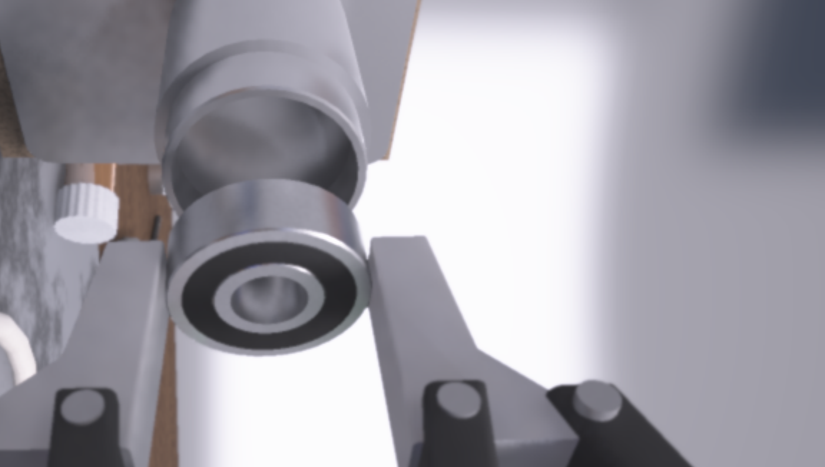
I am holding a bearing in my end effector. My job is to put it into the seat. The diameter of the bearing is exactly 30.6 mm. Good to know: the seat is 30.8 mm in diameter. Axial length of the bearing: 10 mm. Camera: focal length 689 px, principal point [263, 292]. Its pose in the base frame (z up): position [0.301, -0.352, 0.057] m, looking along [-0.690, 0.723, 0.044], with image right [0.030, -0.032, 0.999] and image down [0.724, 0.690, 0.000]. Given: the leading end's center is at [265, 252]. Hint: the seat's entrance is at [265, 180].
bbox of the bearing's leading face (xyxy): [167, 178, 363, 311]
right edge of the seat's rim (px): [358, 175]
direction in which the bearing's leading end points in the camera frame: [-0.06, -0.78, 0.62]
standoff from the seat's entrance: 12.7 mm
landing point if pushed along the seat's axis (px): [263, 200]
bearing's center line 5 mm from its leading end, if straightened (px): [266, 274]

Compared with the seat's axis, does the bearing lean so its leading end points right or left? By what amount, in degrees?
left, 1°

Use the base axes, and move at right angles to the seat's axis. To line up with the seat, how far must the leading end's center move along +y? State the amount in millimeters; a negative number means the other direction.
-4.4

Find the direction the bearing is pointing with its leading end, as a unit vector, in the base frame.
[-1.00, -0.09, -0.03]

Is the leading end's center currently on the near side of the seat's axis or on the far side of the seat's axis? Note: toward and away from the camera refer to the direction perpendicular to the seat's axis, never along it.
far side

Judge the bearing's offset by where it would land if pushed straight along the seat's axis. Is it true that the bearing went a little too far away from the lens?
Yes

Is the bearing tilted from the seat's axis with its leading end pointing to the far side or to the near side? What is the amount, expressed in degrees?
near side, 5°

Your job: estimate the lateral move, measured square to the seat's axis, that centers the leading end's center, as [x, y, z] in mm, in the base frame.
[0.0, -4.4, 0.1]
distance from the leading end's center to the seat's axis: 4.4 mm
